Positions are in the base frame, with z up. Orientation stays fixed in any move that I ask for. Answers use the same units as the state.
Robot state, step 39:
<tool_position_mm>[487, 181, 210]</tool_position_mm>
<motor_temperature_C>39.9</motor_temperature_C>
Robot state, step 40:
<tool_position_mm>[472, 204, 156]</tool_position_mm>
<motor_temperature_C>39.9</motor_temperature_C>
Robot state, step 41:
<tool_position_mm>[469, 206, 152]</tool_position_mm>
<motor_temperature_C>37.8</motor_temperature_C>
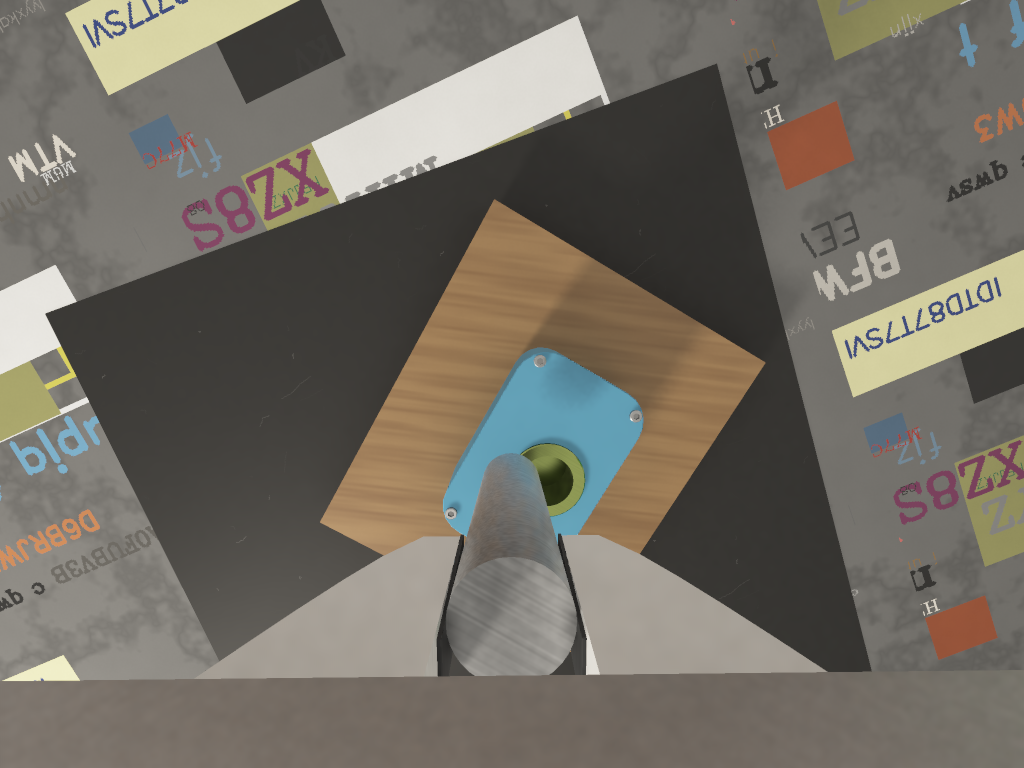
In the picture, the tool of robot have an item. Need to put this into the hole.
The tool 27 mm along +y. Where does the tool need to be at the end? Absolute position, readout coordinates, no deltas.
[469, 233, 152]

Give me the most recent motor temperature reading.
37.8 C

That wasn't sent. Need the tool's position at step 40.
[472, 204, 156]
